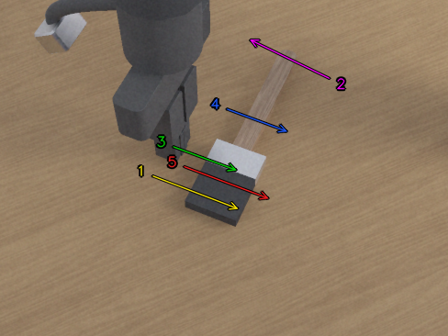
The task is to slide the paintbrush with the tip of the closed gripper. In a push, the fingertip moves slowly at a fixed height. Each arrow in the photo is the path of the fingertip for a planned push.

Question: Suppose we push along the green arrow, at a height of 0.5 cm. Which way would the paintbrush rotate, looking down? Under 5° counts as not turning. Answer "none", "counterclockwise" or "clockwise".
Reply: counterclockwise
